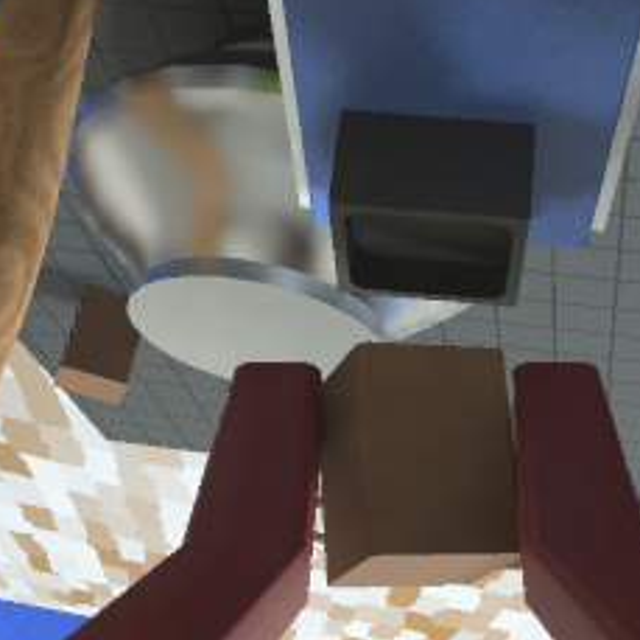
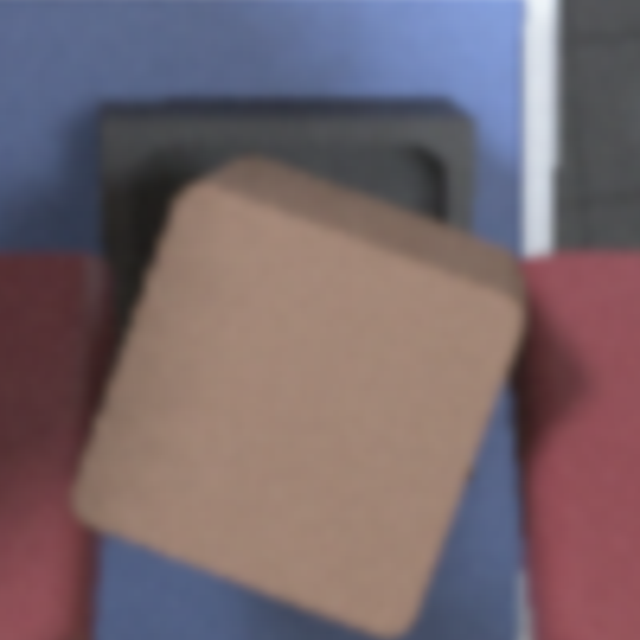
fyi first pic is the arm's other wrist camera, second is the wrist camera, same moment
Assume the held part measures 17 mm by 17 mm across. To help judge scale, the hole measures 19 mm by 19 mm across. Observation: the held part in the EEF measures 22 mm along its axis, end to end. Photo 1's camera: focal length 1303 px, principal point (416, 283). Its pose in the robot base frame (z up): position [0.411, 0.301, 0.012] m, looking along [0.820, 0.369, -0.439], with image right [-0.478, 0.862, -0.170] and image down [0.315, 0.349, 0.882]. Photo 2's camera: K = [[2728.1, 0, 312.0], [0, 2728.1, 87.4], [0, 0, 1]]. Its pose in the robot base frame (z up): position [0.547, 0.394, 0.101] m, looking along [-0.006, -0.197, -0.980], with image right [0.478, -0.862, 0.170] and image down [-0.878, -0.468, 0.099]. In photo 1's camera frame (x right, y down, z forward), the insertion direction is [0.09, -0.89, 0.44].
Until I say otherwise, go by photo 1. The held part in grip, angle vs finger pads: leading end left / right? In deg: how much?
left, 5°
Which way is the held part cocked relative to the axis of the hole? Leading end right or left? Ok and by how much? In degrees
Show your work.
Leading end at (407, 371)
20 mm back along its center line: (422, 550)
If it were straight, that would be at (389, 547)
The difference has a component of 32.8 px right
At about 9.48 px/mm, that's 32.8 / 9.48 = 3.5 mm
Its rear end leans asin(3.5 / 20) = 10° that way, so its leading end points left
Final answer: left, 10°
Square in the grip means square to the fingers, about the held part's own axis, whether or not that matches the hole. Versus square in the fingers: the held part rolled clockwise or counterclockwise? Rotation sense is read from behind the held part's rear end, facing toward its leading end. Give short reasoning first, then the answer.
Across its leading end, its midline runs from (334, 367) to (477, 374)
Square in the fingers, that would run from (331, 376) to (483, 365)
So it's rolled about 20° clockwise
Final answer: clockwise
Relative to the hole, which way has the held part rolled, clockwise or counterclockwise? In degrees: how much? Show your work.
Across its leading end, its midline runs from (334, 367) to (477, 374)
Matched to the hole, that would run from (331, 376) to (483, 365)
So it's rolled about 20° clockwise
Final answer: clockwise, 20°
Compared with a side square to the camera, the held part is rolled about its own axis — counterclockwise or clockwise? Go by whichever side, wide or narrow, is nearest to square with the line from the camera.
clockwise
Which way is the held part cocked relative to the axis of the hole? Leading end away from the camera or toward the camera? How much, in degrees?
toward, 3°
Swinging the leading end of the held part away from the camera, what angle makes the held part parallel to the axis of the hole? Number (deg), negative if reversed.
3
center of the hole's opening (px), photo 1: (427, 258)
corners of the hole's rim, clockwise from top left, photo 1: (342, 211), (515, 225), (504, 300), (350, 287)
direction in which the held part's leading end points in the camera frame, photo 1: [-0.08, -0.92, 0.38]
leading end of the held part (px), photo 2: (330, 348)
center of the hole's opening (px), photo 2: (290, 302)
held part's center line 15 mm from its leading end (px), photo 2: (308, 388)
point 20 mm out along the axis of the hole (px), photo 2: (321, 370)
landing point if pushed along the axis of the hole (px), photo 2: (307, 302)
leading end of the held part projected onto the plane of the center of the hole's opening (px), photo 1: (419, 257)
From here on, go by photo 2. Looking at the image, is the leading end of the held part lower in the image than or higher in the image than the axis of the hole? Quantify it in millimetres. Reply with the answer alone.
0.0 mm
